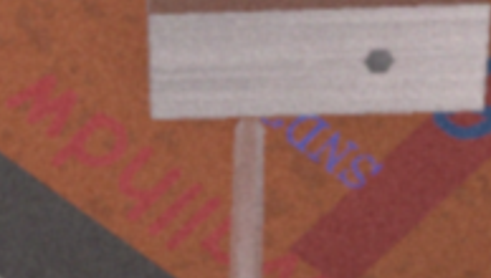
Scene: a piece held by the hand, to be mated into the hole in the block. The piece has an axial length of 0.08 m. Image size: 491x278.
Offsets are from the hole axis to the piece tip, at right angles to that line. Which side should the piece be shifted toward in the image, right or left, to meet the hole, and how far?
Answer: Right, 19 mm
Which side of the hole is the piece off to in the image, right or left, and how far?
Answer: Left, 19 mm
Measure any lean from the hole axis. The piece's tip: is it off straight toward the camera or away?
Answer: Toward, by 6°.
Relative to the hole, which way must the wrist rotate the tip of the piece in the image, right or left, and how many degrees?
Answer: Left, 8 degrees
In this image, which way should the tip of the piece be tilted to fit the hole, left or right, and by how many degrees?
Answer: Left, 8 degrees
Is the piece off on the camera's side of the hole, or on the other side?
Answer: the camera's side
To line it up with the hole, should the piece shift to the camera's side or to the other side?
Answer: the other side
